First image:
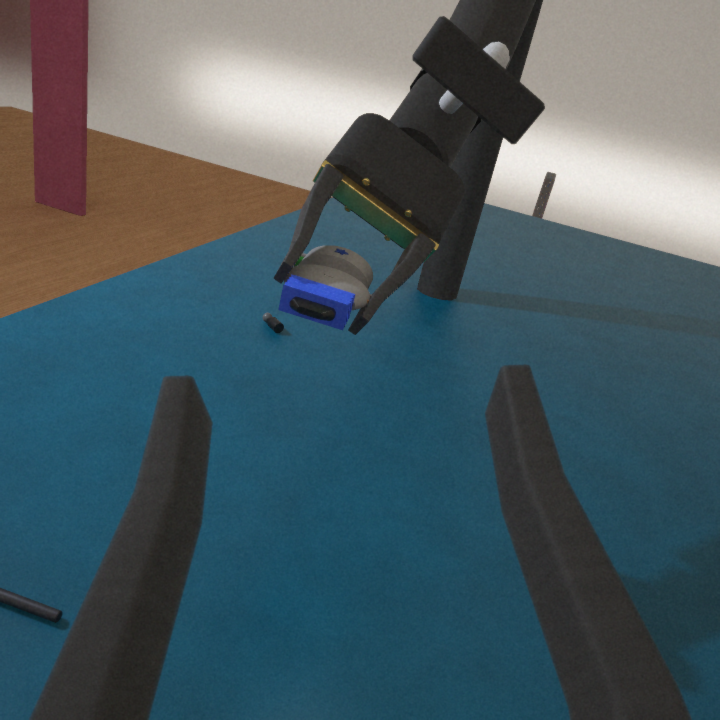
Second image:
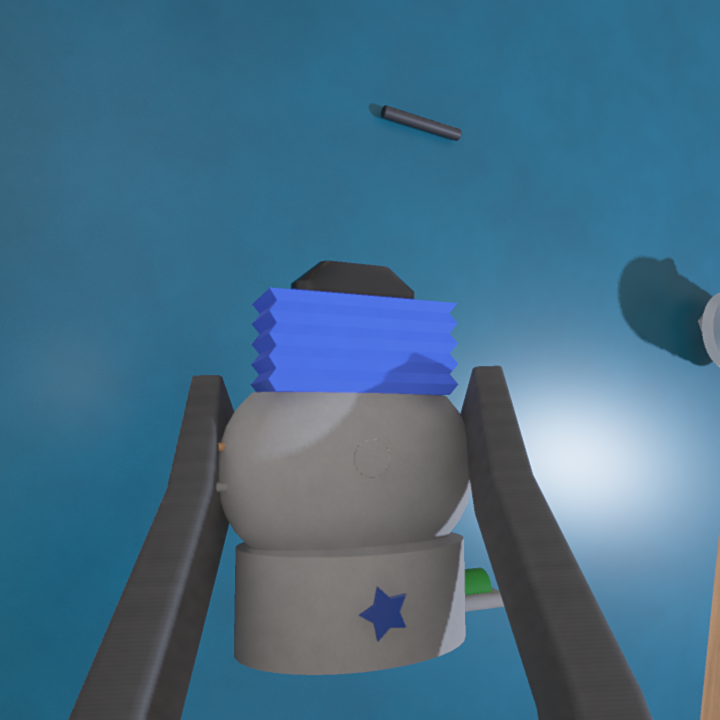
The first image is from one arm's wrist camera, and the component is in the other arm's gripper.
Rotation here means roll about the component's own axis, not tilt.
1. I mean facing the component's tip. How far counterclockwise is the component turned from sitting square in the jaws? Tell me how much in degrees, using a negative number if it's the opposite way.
20
